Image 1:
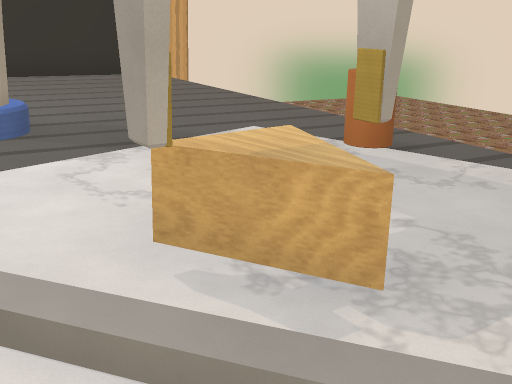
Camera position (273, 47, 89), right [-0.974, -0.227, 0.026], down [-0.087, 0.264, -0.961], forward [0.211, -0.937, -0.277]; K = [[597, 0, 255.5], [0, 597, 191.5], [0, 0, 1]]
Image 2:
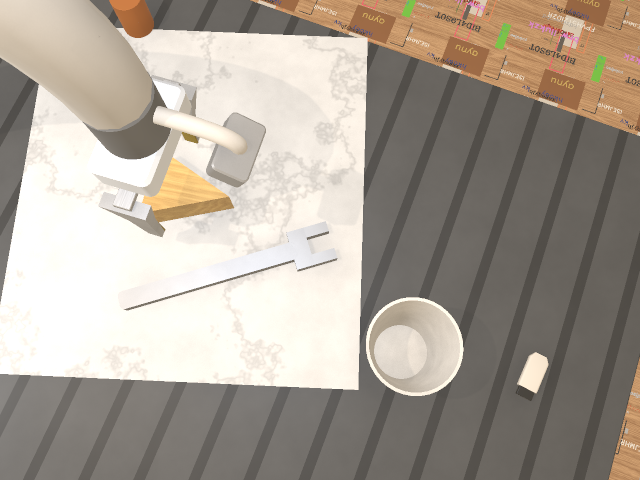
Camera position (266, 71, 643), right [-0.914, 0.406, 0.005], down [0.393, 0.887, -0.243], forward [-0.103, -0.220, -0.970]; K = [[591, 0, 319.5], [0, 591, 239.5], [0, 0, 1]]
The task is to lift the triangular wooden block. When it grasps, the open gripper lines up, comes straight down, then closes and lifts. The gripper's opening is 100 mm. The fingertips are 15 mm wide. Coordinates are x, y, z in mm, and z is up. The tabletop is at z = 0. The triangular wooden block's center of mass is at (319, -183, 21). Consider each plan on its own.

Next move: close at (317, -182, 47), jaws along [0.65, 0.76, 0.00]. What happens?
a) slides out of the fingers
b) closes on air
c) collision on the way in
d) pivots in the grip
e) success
b

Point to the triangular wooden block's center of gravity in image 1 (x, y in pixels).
(271, 194)

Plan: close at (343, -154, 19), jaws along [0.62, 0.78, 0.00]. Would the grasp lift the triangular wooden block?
No.

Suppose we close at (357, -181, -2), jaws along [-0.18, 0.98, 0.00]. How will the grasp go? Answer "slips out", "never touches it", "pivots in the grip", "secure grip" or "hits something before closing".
hits something before closing
